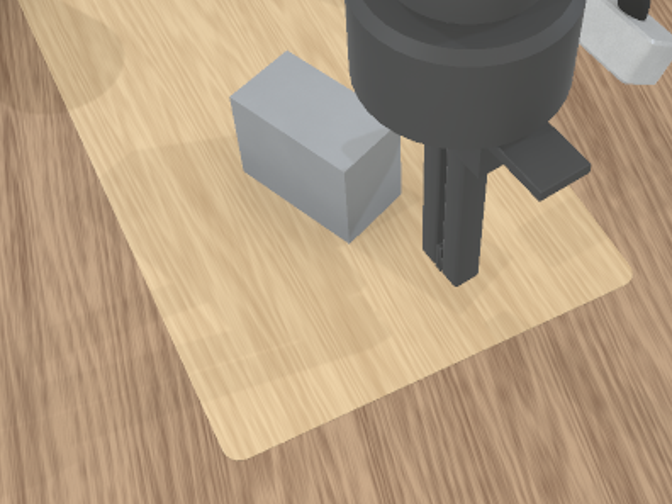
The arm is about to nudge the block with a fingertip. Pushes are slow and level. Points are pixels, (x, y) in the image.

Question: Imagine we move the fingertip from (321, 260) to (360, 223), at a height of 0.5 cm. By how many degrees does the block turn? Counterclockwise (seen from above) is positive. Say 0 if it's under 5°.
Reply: 22
